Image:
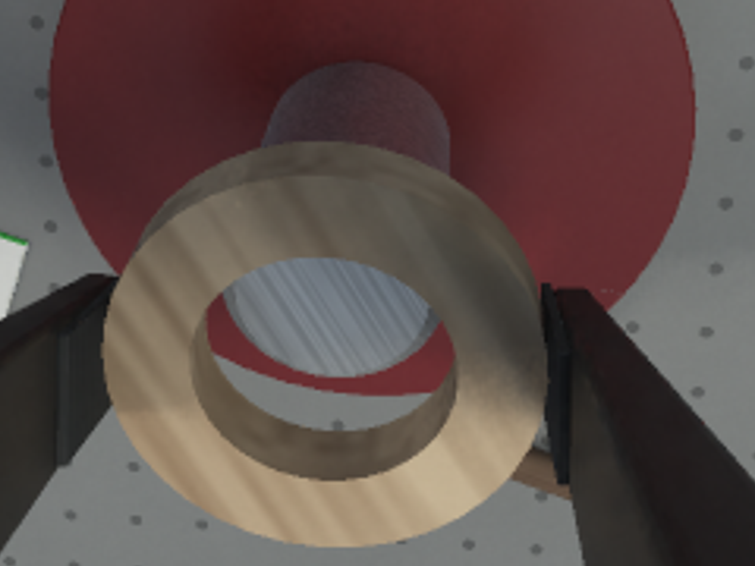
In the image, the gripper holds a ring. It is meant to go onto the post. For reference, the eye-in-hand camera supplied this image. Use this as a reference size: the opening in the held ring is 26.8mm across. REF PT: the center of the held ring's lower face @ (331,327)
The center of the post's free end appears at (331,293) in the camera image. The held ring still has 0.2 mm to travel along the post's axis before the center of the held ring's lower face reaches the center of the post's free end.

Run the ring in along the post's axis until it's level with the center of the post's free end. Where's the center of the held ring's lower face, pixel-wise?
(331,326)
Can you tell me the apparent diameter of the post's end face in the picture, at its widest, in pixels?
196
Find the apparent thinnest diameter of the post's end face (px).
165
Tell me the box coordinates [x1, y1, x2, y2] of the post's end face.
[235, 207, 429, 374]
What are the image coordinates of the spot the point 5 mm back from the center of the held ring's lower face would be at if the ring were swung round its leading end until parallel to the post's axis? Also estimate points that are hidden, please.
(325,359)
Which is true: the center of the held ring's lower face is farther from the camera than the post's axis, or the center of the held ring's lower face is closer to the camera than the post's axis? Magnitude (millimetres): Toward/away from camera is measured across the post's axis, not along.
4.0 mm farther
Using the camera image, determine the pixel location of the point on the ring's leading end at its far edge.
(302,491)
